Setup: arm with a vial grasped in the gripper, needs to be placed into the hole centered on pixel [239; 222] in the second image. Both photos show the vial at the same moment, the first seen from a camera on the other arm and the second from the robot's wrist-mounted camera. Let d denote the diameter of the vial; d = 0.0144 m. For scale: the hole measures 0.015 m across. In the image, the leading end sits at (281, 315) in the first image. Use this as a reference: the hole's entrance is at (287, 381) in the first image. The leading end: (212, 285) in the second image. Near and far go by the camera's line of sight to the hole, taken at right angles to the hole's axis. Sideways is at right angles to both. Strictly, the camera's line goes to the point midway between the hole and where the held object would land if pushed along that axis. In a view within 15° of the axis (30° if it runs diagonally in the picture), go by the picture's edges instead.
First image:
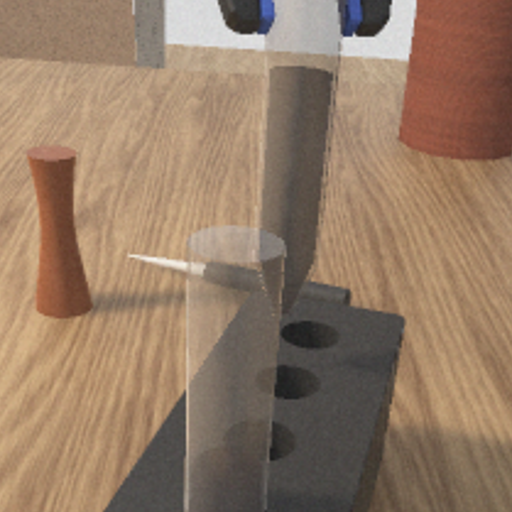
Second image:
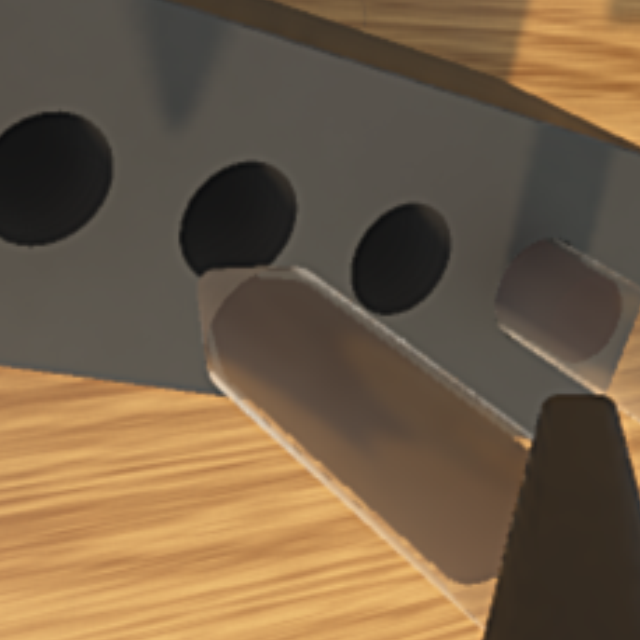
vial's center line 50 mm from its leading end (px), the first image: (300, 79)
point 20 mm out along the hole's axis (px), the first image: (294, 300)
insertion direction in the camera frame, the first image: [-0.06, 0.81, 0.58]
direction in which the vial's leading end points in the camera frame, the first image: [-0.07, 0.81, 0.58]
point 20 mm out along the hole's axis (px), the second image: (328, 288)
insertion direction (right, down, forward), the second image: [-0.63, -0.24, 0.73]
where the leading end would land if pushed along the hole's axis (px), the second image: (162, 244)
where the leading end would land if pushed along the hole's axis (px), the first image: (278, 361)

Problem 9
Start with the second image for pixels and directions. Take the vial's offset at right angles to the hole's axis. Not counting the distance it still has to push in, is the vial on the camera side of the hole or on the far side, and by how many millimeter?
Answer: On the camera side, 6.3 mm.
